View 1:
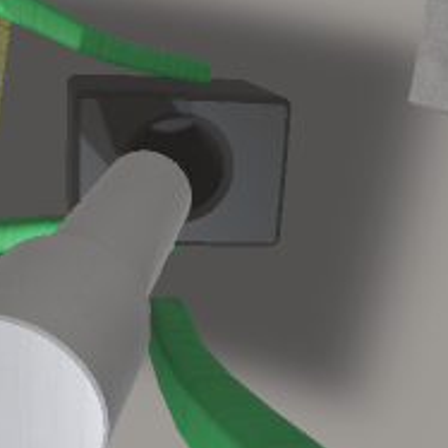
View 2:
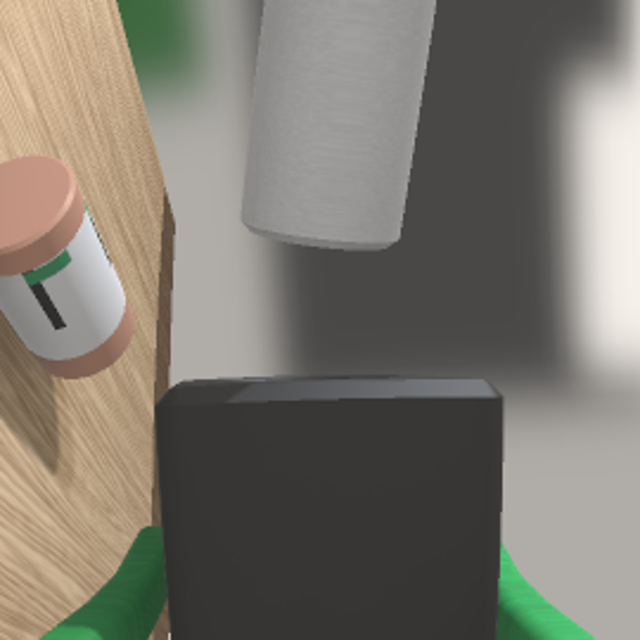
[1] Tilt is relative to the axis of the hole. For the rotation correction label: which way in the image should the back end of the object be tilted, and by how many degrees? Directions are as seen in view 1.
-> Right, 20°
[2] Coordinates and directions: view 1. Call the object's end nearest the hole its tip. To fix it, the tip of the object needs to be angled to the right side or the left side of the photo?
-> It needs to be angled to the left side.
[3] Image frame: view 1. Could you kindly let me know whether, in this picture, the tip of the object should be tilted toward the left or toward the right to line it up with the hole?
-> The tip should be tilted toward the left.
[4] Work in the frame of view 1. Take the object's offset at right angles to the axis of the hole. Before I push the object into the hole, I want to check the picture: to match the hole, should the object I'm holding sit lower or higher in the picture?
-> higher
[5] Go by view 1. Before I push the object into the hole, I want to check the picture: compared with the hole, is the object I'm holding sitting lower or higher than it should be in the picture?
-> lower
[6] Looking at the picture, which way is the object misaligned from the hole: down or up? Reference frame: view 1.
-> Down
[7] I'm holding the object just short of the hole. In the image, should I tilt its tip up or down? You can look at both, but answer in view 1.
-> Down
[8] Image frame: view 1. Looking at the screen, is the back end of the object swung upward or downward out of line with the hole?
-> downward
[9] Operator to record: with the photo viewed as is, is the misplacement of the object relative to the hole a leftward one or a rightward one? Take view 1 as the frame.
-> Leftward
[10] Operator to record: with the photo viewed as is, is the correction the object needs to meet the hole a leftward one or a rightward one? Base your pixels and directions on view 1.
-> Rightward
